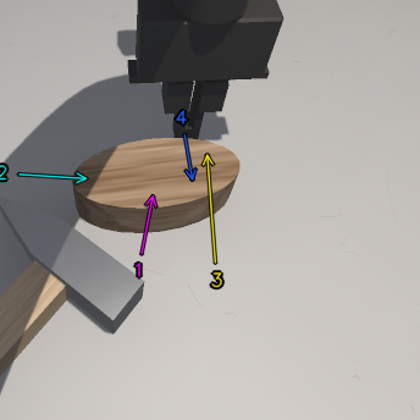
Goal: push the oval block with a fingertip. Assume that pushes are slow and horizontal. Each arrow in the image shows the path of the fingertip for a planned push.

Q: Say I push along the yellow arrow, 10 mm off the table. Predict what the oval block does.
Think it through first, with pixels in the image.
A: The push goes from [215, 263] to [207, 155].
In the image, it goes mostly up.
The center of mass is at [155, 185]. Projected to the push's height, it's at [154, 191].
The push's line passes right of the center of mass.
Pushing up, right of the center of mass, turns it counterclockwise.
Answer: It slides, and turns counterclockwise by about 45° (seen from above).
